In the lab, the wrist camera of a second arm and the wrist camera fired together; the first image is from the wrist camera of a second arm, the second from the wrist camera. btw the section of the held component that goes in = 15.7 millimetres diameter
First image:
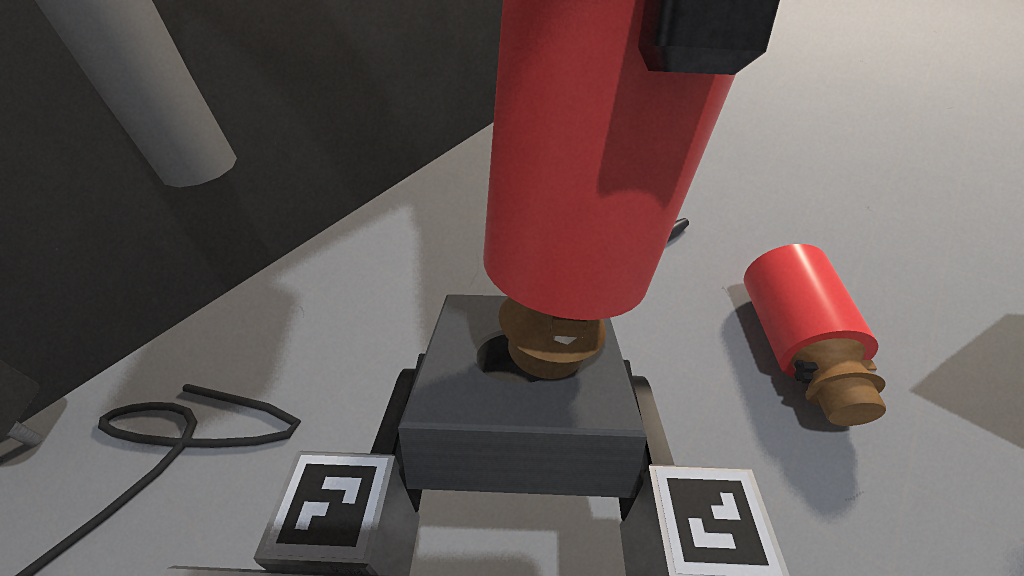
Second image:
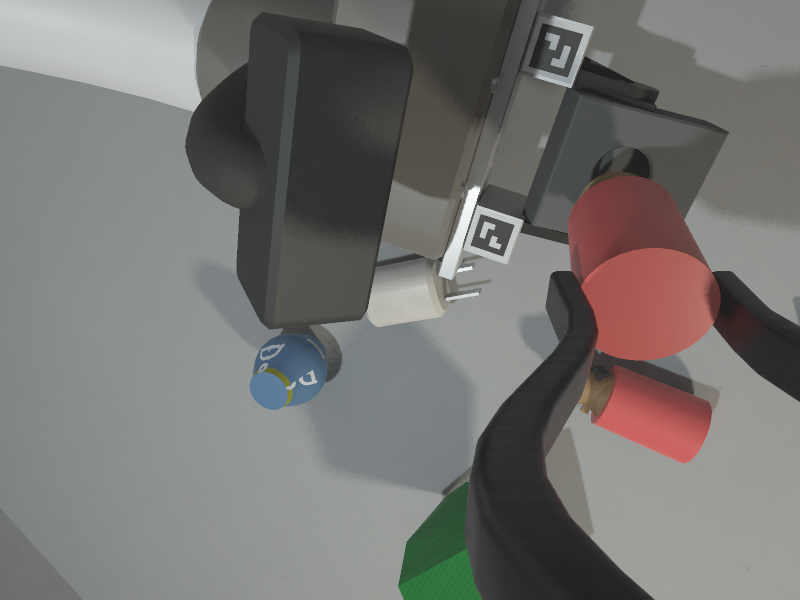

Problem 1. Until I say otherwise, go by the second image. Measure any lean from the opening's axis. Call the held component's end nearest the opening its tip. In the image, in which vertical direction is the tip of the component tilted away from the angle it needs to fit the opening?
Up
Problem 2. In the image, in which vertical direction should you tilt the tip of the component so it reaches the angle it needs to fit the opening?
Down
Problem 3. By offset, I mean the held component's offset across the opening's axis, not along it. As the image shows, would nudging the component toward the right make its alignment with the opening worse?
No
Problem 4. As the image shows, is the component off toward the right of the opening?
No
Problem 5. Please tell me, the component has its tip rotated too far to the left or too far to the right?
Too far to the right.
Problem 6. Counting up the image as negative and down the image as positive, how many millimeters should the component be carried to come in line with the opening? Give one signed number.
-5 mm
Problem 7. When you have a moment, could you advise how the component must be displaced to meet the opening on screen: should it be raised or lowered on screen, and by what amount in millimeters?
Raised, 5 mm
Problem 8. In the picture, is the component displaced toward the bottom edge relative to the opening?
Yes
